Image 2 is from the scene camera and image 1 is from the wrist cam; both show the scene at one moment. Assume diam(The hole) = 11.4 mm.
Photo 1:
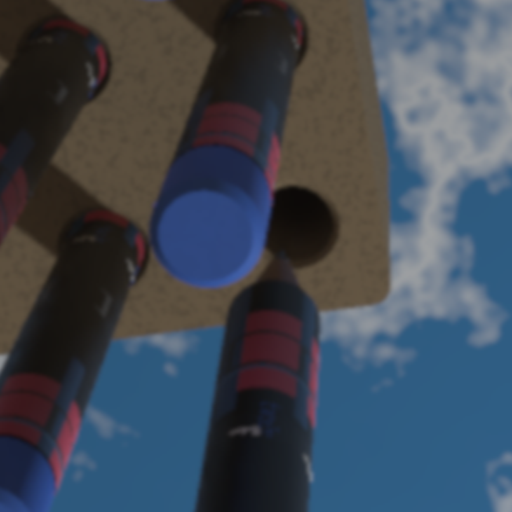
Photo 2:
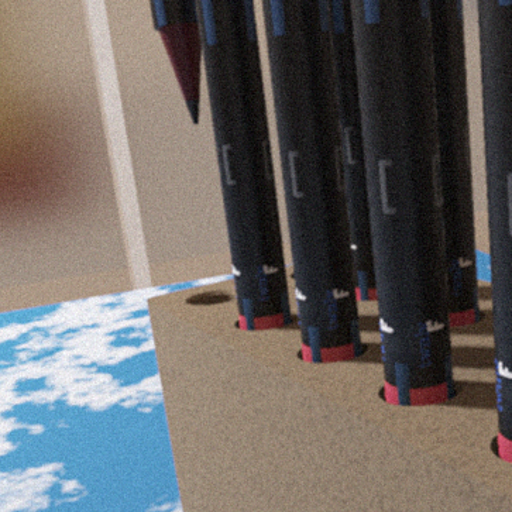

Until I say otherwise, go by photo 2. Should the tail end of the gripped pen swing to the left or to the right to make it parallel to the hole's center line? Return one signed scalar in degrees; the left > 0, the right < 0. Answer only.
-1
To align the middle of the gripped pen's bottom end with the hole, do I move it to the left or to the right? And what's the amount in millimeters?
2 mm left
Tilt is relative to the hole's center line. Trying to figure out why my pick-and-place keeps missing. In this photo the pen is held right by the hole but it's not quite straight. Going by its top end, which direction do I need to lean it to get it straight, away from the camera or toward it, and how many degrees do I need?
Toward the camera, 6°
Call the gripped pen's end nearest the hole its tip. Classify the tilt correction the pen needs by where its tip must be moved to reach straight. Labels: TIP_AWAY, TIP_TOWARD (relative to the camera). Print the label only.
TIP_AWAY
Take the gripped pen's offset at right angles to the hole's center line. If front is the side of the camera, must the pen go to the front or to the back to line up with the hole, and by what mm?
To the back, 8 mm.
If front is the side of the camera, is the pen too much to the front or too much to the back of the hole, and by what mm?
Too much to the front, 8 mm.
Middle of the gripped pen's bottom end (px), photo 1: [281, 254]
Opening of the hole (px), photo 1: [293, 225]
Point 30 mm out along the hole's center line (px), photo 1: [284, 290]
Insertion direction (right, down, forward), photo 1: [-0.07, -0.39, 0.92]
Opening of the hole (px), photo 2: [213, 297]
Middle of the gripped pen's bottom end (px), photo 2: [196, 124]
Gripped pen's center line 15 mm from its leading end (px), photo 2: [184, 50]
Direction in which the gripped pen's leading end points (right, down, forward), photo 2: [0.13, 0.97, 0.22]
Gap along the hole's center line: 40 mm
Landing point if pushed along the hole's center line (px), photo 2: [222, 304]
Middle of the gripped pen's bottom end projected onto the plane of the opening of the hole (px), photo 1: [293, 172]
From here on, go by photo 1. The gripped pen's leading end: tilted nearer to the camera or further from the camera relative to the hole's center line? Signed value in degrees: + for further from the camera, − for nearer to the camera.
-6
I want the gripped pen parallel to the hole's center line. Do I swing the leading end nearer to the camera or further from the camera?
Further
